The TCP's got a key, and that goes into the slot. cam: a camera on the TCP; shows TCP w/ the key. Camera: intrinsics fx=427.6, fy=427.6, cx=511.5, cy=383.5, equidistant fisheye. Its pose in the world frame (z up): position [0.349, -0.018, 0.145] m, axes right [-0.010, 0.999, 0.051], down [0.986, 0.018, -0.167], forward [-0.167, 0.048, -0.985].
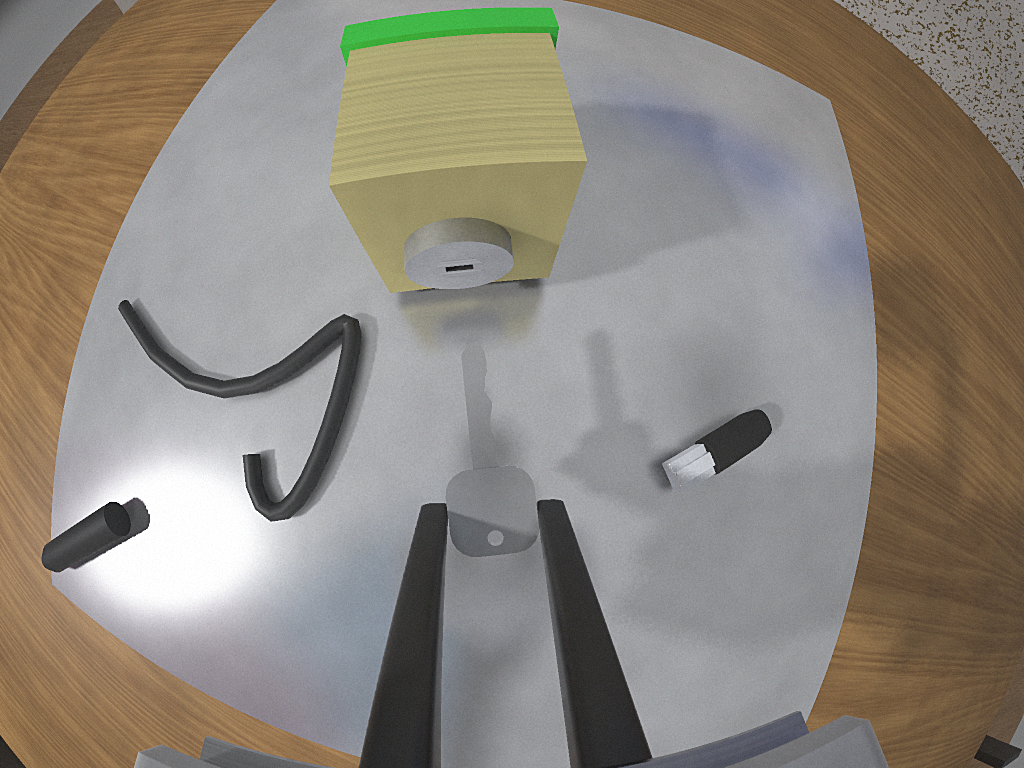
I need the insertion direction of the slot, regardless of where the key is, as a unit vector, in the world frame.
[-0.99, -0.12, 0.00]
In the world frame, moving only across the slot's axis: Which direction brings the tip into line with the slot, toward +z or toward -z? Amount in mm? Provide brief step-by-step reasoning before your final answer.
Move to the right ≈ -2.1 mm, along [-0.12, 0.99, -0.02]
Move away from the viewer ≈ -0.2 mm, along [0.00, -0.02, -1.00]
z: -2.1 × -0.02 + -0.2 × -1.0 = 0.2 mm
=> +z, 0.2 mm
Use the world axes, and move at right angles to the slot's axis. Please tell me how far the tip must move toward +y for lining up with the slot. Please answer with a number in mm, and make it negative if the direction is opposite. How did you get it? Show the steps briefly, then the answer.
Move to the right ≈ -2.1 mm, along [-0.12, 0.99, -0.02]
Move away from the viewer ≈ -0.2 mm, along [0.00, -0.02, -1.00]
y: -2.1 × 0.99 + -0.2 × -0.02 = -2.1 mm
=> -2.1
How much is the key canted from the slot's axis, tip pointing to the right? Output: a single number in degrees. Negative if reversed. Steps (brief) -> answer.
Tip at (474, 343)
50 mm back along its center line: (495, 535)
If it were straight, that would be at (494, 535)
The difference has a component of 0.5 px to the right
At about 3.95 px/mm, that's 0.5 / 3.95 = 0.1 mm
Its rear end leans asin(0.1 / 50) = 0° that way
=> 0
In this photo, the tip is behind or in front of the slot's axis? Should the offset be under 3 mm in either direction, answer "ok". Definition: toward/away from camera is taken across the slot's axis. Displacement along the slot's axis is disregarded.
ok
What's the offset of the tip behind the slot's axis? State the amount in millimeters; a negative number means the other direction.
0.2
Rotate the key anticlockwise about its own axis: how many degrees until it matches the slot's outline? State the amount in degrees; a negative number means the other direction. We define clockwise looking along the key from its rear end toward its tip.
0
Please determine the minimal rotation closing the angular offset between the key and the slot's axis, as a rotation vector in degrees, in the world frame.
[0, 0, 0]
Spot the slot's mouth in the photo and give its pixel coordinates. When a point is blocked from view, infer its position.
(459, 267)
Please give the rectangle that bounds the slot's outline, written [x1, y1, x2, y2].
[445, 264, 473, 271]
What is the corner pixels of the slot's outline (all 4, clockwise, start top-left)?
(445, 267), (473, 264), (473, 268), (446, 271)
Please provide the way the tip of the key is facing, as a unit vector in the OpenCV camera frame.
[-0.11, -0.98, 0.16]
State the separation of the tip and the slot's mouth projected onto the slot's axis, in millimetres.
22.0 mm
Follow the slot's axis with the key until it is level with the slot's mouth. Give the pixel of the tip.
(467, 267)
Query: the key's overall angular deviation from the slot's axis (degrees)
0°
